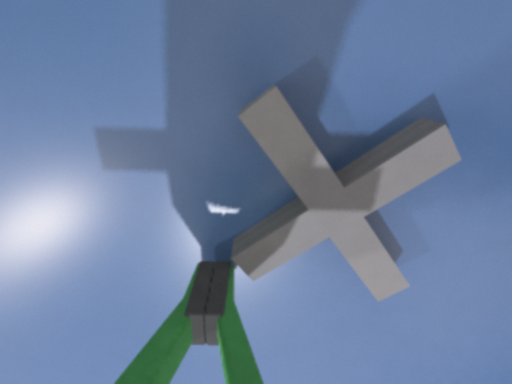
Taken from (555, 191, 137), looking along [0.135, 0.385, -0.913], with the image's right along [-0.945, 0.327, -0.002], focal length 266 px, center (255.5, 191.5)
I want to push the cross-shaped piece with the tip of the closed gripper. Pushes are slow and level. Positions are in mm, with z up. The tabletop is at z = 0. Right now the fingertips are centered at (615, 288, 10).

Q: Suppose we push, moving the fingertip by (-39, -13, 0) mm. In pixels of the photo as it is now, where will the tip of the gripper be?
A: (271, 239)

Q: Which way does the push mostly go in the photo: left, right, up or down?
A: right

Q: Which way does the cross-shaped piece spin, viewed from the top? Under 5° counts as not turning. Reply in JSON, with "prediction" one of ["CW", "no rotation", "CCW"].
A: {"prediction": "no rotation"}

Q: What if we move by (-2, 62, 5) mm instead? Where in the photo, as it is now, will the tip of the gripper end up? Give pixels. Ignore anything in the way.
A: (252, 346)

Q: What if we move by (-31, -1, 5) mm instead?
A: (264, 264)
